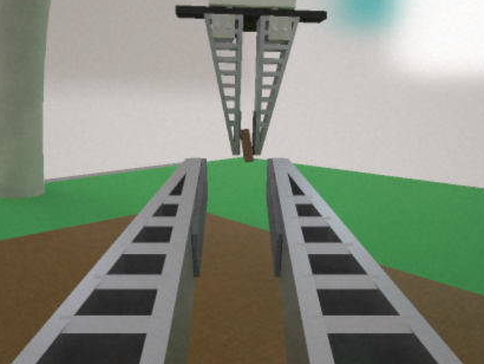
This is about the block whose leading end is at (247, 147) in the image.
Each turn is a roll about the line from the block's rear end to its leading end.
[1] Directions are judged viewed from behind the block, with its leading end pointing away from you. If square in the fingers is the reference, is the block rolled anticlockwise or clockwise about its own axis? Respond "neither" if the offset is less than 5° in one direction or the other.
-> Clockwise
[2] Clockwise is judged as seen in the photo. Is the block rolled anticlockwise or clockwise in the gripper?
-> Anticlockwise
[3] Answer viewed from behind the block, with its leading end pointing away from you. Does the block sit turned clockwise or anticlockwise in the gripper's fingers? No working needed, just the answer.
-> Clockwise
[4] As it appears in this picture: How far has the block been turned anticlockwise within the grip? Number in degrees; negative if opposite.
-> 10.2
